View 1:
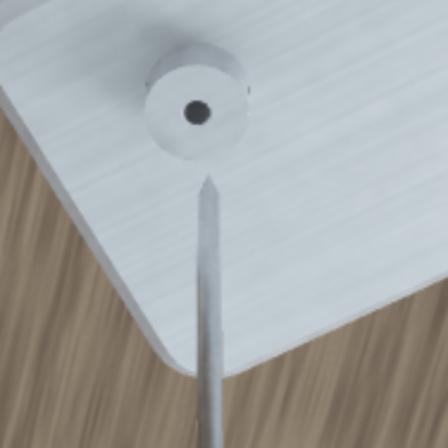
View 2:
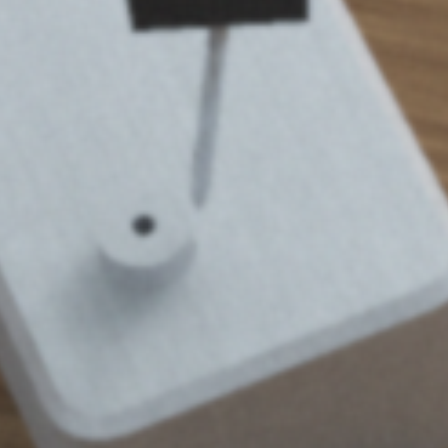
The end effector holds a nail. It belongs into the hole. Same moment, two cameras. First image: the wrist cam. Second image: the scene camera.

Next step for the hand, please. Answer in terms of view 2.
Tilt the nail's tail end 9° left, pivoting on its tip. Move the nail 5.6 mm left. Then slide it straight in.
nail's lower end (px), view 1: (208, 175)
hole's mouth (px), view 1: (196, 113)
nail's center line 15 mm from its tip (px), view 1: (209, 290)
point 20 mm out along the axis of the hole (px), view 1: (190, 230)
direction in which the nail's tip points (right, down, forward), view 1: [-0.02, -0.43, 0.90]
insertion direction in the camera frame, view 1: [0.00, -0.28, 0.96]
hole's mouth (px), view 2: (143, 225)
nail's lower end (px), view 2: (197, 210)
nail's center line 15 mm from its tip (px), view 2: (206, 129)
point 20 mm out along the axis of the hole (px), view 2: (119, 116)
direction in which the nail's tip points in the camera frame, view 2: [-0.13, 0.46, 0.88]
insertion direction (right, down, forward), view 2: [0.03, 0.46, 0.89]
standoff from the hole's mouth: 1.3 mm
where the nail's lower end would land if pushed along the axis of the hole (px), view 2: (198, 217)
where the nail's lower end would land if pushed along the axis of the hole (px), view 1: (209, 168)
